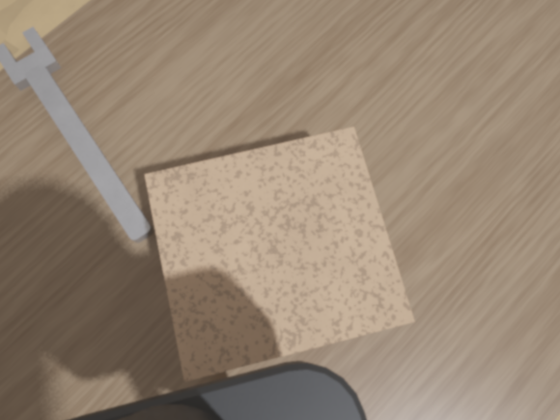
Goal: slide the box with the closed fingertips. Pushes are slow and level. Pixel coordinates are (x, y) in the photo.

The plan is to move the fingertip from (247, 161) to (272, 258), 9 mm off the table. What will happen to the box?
It slides along with almost no turn.
